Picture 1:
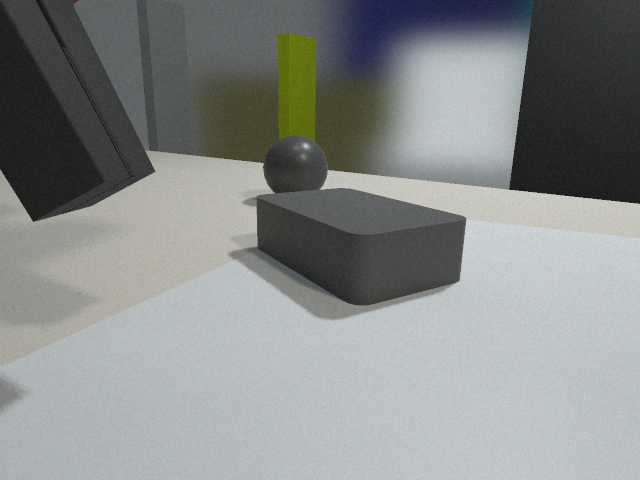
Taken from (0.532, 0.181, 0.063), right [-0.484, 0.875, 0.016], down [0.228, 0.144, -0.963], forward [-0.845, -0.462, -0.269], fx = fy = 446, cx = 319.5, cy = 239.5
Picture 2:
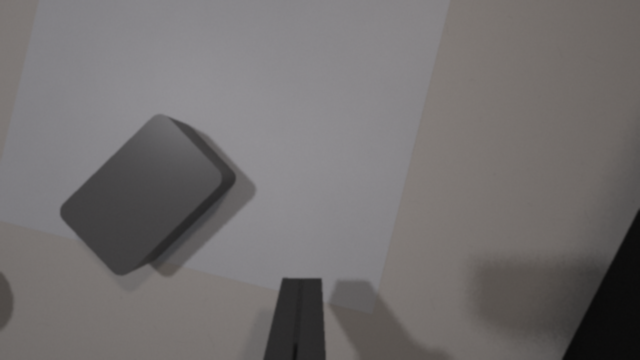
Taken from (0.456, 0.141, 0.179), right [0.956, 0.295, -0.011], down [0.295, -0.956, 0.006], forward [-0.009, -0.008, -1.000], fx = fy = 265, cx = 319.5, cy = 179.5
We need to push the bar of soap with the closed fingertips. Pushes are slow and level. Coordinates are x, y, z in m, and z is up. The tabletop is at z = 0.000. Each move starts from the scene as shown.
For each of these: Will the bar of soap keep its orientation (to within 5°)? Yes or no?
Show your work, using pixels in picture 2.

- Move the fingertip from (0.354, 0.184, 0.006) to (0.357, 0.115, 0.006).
Center of mass: (154, 193)
Path: (192, 69) to (166, 172)
The line of the push goes through the center of mass.
That leaves almost no lever to turn it.
Answer: Yes

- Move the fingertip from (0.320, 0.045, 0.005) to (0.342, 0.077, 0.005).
Center of mass: (154, 193)
Path: (82, 256) to (128, 220)
Looking along the push, its line passes 0.001 m right of the center of mass.
That leaves almost no lever to turn it.
Answer: Yes

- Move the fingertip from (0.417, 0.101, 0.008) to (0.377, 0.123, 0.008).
Center of mass: (154, 193)
Path: (246, 219) to (198, 168)
Looking along the push, its line passes 0.029 m right of the center of mass.
Pushing on the right turns it counterclockwise.
Answer: No

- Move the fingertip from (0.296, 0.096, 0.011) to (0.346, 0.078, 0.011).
Center of mass: (154, 193)
Path: (63, 171) to (129, 222)
Looking along the push, its line passes 0.025 m right of the center of mass.
Pushing on the right turns it counterclockwise.
Answer: No

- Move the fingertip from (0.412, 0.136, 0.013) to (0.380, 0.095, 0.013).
Center of mass: (154, 193)
Path: (252, 164) to (185, 212)
Looking along the push, its line passes 0.021 m left of the center of mass.
Pushing on the left turns it clockwise.
Answer: No

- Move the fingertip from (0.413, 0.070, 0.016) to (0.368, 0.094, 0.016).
Center of mass: (154, 193)
Path: (221, 268) to (164, 208)
The line of the push goes through the center of mass.
That leaves almost no lever to turn it.
Answer: Yes
